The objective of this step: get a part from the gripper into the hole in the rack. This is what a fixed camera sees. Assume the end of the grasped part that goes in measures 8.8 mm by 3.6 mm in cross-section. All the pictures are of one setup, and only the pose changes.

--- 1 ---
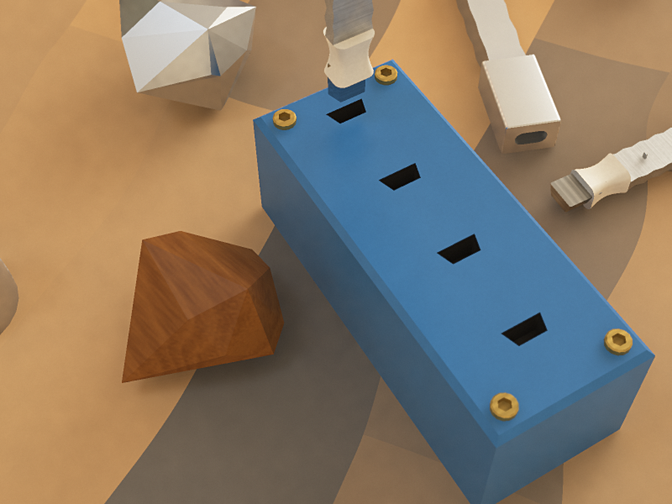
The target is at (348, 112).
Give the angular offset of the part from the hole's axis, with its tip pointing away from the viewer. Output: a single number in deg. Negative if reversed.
0.0
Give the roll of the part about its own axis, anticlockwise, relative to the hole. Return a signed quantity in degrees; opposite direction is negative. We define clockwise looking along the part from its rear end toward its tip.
0.0
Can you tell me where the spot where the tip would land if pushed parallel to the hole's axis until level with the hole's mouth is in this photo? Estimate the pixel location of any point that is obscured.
(348, 112)
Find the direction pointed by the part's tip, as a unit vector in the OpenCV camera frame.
[0.01, 0.58, 0.82]

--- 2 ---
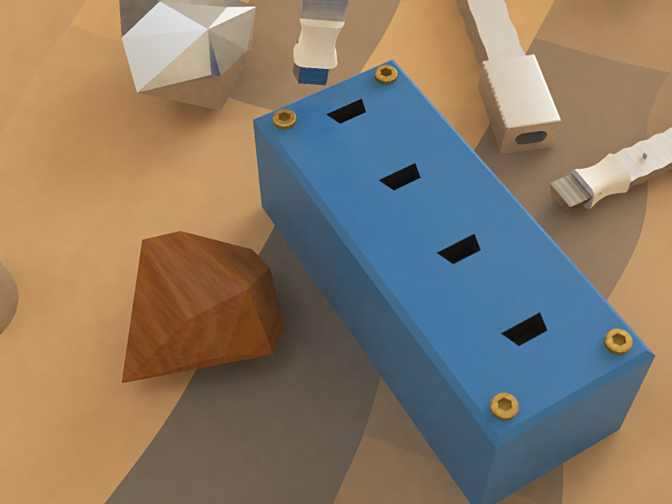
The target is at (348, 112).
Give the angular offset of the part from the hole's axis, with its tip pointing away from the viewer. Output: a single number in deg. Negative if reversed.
-4.6
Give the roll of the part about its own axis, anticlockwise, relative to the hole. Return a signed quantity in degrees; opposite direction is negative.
-27.6
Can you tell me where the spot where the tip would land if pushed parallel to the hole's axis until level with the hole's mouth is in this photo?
(312, 95)
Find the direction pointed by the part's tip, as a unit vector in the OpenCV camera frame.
[-0.14, 0.64, 0.76]

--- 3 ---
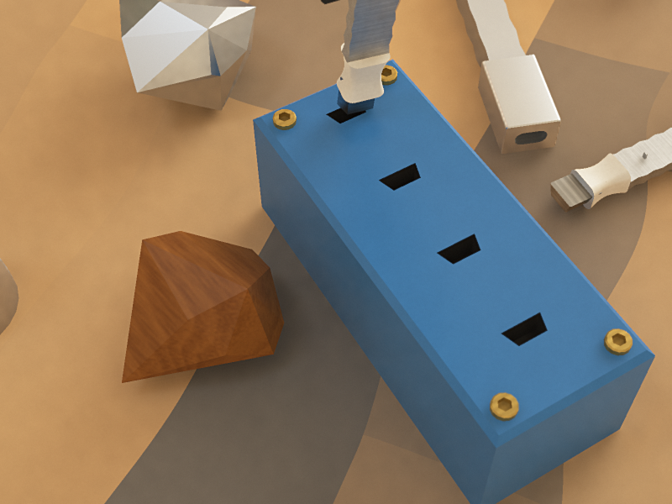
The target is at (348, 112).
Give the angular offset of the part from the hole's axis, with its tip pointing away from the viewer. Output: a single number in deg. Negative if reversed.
3.5
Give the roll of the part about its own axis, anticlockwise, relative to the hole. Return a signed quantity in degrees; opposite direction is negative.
-10.0
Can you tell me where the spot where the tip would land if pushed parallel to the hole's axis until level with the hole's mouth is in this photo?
(357, 107)
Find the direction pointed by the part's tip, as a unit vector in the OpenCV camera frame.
[-0.08, 0.53, 0.85]

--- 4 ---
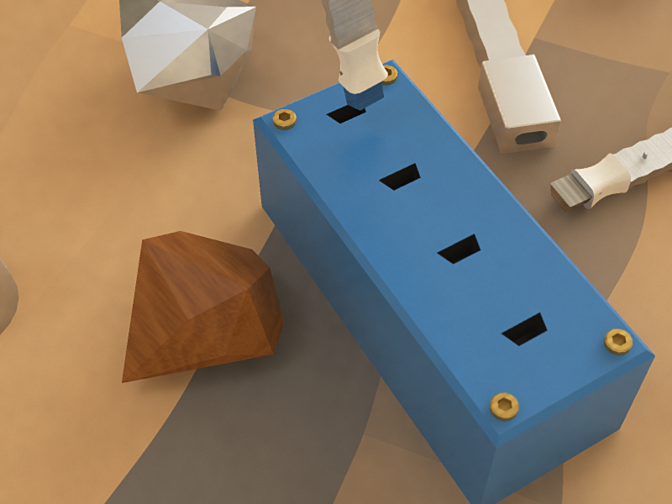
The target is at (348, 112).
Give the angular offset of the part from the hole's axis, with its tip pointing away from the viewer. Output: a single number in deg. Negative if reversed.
-5.1
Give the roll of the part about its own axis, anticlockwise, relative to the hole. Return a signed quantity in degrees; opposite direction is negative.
0.6
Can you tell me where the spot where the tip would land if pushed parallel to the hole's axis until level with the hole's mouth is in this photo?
(367, 122)
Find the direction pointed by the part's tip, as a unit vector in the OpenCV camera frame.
[0.18, 0.64, 0.75]

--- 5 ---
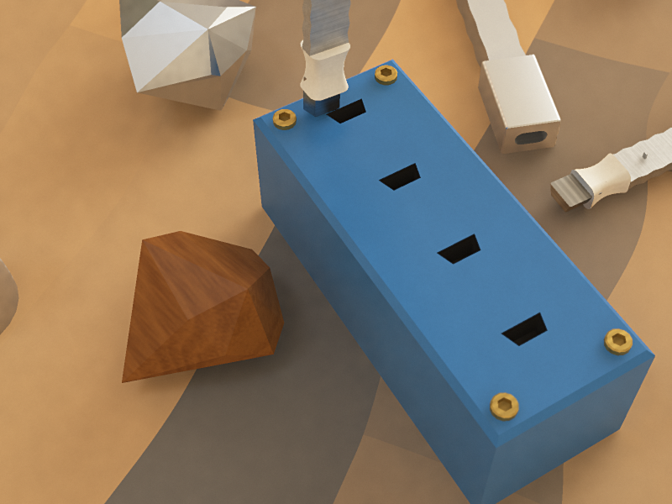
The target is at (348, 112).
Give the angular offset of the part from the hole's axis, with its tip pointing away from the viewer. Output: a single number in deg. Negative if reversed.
-5.5
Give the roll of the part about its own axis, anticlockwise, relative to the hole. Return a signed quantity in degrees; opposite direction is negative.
0.0
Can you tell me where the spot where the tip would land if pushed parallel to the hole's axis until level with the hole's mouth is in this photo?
(323, 110)
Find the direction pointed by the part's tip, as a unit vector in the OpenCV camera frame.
[-0.03, 0.65, 0.76]

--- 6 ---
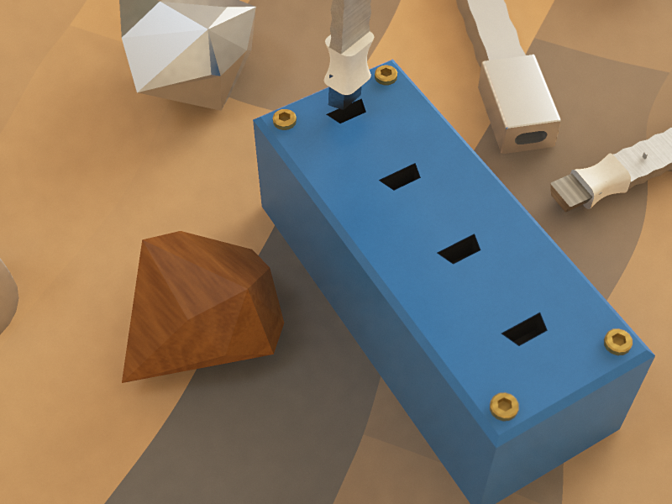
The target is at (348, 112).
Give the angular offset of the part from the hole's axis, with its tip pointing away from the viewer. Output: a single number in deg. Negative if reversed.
-1.6
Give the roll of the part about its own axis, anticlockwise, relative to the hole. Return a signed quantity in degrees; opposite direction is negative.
19.6
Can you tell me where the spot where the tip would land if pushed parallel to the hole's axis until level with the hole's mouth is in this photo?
(346, 105)
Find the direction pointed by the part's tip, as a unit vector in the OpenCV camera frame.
[-0.03, 0.60, 0.80]

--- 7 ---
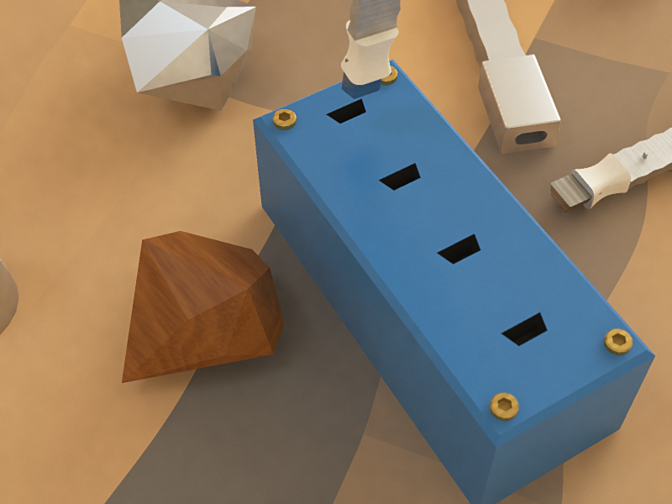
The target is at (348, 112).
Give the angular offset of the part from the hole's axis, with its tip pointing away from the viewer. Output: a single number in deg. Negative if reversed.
1.2
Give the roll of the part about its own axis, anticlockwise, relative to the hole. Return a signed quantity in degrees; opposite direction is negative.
-3.1
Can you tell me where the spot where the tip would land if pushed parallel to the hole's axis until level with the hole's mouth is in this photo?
(361, 126)
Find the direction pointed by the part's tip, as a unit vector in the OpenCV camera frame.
[-0.09, 0.56, 0.83]

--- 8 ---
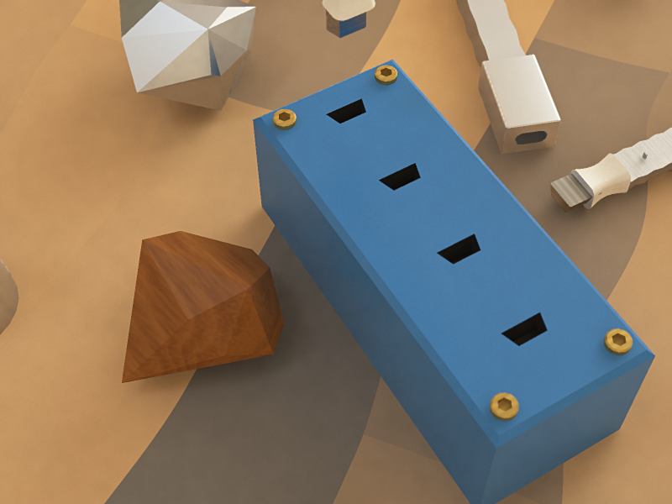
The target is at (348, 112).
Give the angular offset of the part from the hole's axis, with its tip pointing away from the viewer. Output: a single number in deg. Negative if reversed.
0.0
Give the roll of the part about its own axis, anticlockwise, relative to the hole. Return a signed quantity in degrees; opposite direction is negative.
0.0
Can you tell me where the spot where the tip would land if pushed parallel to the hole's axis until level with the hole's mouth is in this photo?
(348, 111)
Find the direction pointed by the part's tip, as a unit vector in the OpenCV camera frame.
[0.01, 0.58, 0.82]
